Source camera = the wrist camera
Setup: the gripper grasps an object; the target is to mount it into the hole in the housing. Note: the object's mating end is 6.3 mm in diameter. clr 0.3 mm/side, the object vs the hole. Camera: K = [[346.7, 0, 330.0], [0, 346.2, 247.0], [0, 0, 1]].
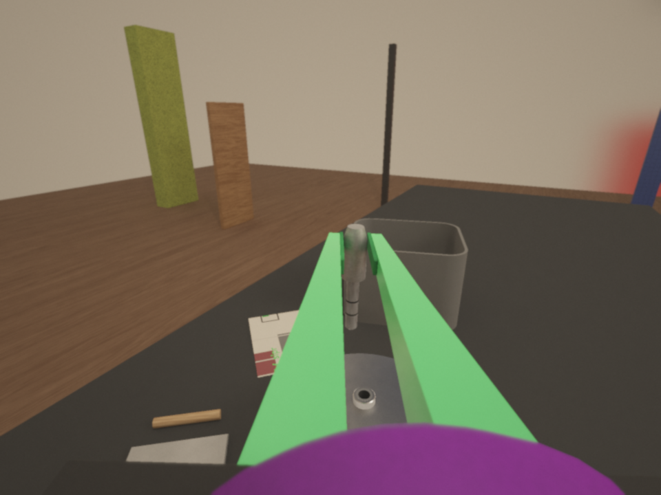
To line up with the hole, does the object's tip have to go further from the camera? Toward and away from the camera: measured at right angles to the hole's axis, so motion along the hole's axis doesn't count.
No

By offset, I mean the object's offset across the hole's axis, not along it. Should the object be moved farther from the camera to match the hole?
No

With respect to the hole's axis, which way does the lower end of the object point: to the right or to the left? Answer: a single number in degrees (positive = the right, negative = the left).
-1

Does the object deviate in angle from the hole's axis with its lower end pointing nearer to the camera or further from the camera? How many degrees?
Further, 1°

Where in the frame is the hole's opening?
(364, 394)

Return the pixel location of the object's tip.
(350, 327)

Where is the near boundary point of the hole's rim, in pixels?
(364, 399)

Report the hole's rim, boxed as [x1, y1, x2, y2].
[358, 390, 370, 399]

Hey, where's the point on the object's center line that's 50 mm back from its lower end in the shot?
(355, 239)

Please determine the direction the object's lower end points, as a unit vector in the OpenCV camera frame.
[-0.02, 0.93, 0.37]

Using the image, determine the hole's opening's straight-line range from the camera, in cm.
21.6 cm

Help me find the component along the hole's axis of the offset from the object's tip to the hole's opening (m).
0.044 m

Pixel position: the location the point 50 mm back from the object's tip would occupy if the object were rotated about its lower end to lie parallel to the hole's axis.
(352, 238)

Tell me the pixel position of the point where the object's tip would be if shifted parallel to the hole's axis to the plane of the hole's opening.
(349, 391)
